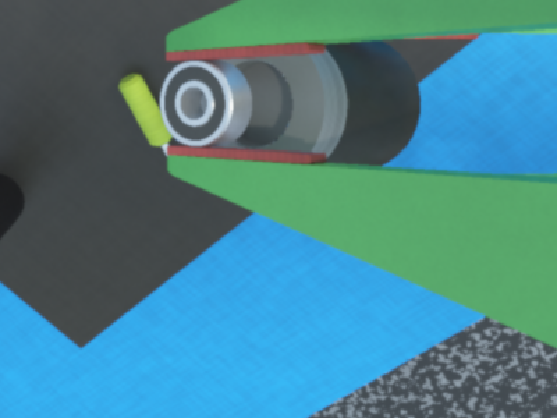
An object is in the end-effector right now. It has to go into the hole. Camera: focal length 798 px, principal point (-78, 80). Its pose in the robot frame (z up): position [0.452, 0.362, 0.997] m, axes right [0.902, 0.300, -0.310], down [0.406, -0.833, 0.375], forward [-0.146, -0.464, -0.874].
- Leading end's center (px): (214, 102)
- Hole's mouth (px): (251, 103)
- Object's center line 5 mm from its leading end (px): (196, 103)
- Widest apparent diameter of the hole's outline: 86 px
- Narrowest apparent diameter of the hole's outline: 76 px
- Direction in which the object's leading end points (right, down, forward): [0.84, 0.00, 0.54]
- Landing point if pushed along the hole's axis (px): (239, 102)
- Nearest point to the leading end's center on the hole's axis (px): (225, 103)
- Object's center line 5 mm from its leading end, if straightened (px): (196, 103)

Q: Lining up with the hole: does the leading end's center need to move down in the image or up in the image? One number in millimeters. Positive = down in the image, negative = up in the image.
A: 0.2

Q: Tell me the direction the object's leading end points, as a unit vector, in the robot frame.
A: [0.68, 0.00, -0.73]

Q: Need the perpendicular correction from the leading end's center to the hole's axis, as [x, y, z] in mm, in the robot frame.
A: [1.5, 1.3, 1.5]

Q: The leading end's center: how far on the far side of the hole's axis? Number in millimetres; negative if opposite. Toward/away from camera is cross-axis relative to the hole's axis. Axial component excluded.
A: 2.5

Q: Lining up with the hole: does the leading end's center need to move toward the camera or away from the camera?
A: Toward

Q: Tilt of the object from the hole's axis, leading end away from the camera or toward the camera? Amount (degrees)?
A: 0°

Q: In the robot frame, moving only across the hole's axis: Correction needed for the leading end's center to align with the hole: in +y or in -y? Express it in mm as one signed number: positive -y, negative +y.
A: -1.3

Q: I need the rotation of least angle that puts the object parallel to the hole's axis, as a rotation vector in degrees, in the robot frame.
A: [0, -1, 0]
